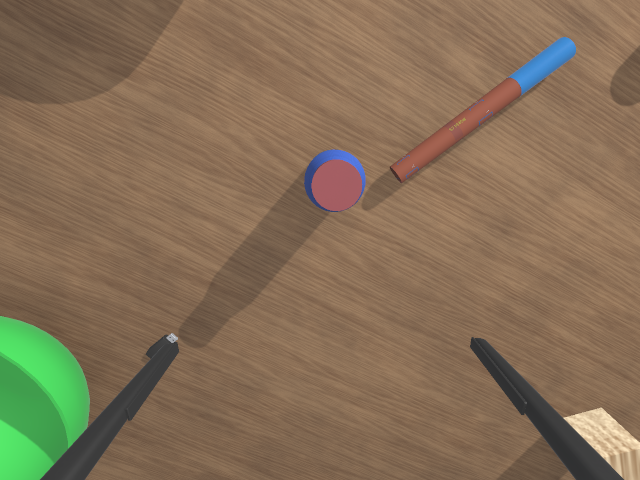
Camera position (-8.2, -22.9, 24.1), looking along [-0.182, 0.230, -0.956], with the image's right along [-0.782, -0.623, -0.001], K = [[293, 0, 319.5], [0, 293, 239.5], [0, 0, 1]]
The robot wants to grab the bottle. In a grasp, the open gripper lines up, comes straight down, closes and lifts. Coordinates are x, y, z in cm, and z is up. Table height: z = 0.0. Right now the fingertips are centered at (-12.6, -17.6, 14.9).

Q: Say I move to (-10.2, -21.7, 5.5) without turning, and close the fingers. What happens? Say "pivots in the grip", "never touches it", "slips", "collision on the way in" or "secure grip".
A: secure grip

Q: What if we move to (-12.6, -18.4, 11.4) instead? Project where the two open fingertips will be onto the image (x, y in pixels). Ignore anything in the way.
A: (220, 288) and (446, 284)

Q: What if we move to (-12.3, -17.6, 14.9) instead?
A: (171, 342) and (464, 337)

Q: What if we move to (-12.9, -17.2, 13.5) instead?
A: (193, 335) and (451, 331)

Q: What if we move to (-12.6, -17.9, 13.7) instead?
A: (195, 323) and (461, 318)
